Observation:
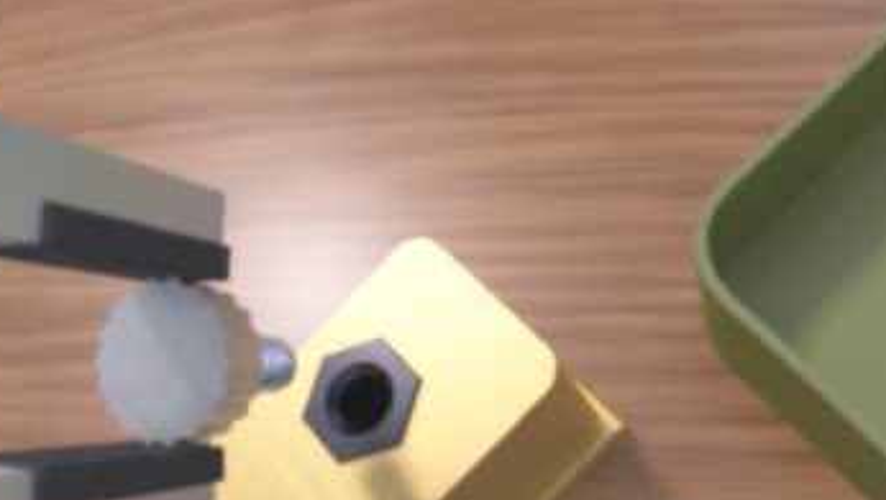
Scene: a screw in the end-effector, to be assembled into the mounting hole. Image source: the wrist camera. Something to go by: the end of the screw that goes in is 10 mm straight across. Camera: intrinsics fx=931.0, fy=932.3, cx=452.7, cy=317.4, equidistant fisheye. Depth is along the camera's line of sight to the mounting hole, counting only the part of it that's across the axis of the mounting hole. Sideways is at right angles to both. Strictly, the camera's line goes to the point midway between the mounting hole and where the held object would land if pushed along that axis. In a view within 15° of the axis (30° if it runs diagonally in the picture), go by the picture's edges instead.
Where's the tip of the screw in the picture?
(274,365)
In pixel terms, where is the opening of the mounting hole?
(358,398)
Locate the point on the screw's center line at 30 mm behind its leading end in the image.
(179,362)
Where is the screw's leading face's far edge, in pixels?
(253,353)
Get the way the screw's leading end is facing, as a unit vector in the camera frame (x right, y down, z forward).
[0.30, 0.06, 0.95]
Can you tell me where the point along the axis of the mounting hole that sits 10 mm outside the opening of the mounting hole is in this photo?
(334,382)
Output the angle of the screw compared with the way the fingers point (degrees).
0°
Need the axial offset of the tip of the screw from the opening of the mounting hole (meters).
0.0210 m
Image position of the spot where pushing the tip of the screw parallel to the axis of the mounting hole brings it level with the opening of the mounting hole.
(329,399)
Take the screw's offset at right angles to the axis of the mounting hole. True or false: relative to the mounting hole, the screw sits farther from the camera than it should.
True
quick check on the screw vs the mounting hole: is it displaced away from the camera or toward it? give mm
away from the camera, 5.5 mm
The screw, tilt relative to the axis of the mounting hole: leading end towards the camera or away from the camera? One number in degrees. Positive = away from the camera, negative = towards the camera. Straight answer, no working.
+12
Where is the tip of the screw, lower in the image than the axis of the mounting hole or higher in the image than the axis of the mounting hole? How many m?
Lower, 0.0031 m
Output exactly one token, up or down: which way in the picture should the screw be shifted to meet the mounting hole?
up
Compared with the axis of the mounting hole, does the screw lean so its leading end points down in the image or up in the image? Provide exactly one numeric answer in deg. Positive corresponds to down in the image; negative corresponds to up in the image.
-14
